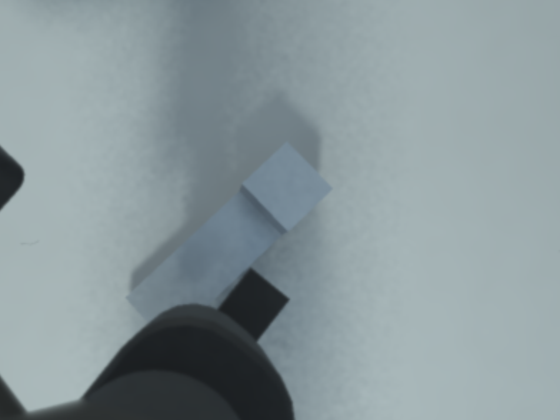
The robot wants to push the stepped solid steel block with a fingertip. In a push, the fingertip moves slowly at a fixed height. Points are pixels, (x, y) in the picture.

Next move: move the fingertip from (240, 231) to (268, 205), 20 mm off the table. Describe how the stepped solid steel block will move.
It slides along with almost no turn.
